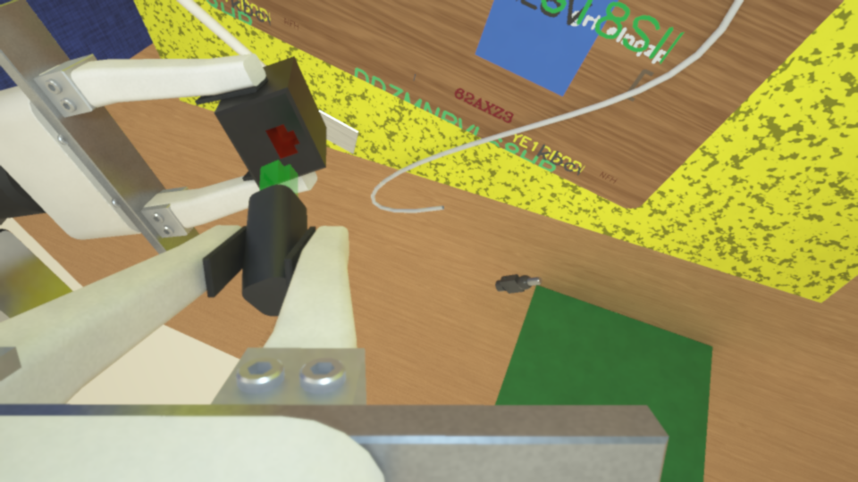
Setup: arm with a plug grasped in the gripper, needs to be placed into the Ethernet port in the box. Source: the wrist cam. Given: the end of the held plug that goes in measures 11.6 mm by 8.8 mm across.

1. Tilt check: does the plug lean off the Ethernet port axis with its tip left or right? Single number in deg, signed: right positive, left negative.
-5
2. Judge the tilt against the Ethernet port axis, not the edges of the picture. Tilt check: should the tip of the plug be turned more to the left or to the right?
right
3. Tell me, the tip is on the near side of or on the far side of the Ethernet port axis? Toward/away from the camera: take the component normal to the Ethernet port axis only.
far side
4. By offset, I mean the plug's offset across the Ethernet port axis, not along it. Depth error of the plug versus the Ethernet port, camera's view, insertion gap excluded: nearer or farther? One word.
farther
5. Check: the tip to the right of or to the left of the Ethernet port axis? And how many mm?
1.2 mm right
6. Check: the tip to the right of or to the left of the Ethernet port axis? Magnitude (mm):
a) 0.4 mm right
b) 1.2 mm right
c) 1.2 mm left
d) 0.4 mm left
b
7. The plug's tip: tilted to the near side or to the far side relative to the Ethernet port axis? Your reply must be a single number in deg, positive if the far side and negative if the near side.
-10
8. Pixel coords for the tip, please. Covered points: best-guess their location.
(279, 175)
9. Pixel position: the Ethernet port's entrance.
(282, 141)
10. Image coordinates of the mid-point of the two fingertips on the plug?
(281, 242)
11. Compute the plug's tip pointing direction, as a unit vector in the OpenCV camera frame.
[-0.19, -0.73, 0.66]
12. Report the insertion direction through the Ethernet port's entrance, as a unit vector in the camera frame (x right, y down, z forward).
[-0.16, -0.58, 0.80]
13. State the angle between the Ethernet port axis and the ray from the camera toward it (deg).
25
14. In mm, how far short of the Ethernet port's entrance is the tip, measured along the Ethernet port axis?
24.4 mm
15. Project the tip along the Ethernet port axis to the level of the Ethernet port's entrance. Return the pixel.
(285, 144)
